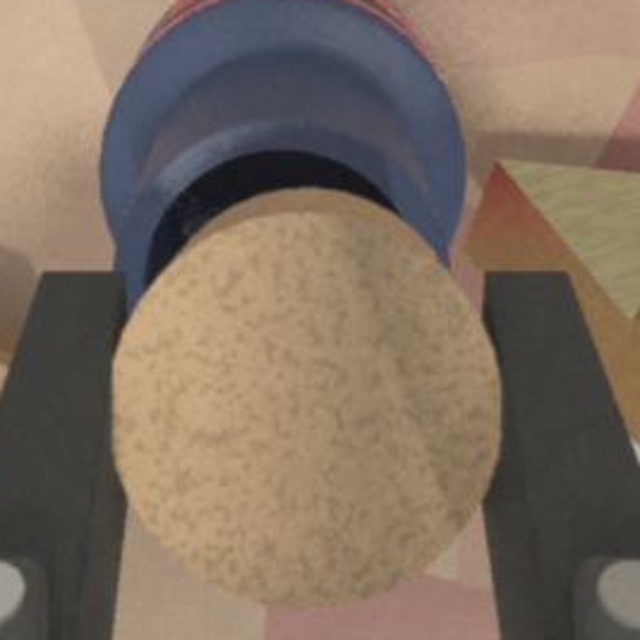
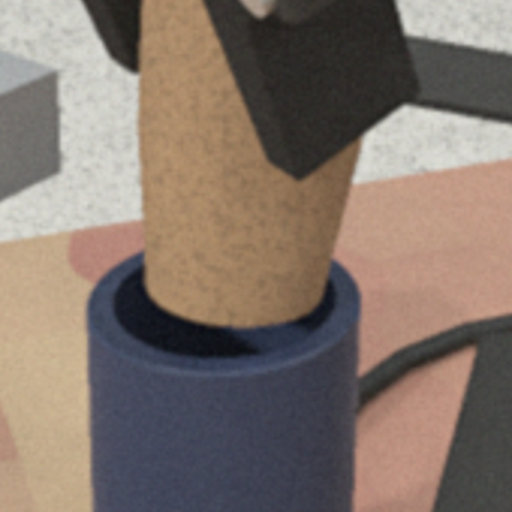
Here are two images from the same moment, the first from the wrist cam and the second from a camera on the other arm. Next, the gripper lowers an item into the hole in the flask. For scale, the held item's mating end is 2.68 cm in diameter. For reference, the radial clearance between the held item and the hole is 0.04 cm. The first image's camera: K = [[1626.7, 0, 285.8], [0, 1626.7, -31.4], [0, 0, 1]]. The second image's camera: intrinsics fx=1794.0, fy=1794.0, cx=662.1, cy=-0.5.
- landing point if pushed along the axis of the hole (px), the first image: (308, 289)
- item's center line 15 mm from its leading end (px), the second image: (247, 174)
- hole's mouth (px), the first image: (281, 285)
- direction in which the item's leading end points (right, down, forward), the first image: [0.02, 0.01, 1.00]
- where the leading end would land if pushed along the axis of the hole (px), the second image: (235, 308)
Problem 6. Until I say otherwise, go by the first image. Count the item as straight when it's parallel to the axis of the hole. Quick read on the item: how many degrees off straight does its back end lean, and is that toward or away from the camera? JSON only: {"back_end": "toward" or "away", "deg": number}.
{"back_end": "toward", "deg": 7}
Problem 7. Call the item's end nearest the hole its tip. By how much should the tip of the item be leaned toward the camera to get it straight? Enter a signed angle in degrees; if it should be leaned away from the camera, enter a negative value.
7°
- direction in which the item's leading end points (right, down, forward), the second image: [-0.16, 0.95, 0.27]
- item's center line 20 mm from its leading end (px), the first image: (307, 345)
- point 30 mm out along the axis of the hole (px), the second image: (226, 81)
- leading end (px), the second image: (235, 286)
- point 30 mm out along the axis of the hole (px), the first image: (280, 398)
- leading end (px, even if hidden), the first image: (309, 299)
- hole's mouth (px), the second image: (226, 297)
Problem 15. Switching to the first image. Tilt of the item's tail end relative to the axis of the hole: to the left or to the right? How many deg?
1° left
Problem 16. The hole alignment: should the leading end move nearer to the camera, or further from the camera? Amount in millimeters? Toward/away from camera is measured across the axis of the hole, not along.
0 mm
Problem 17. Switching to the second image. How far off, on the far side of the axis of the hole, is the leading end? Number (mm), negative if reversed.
-2
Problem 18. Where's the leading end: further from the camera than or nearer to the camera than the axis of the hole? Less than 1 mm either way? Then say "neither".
nearer
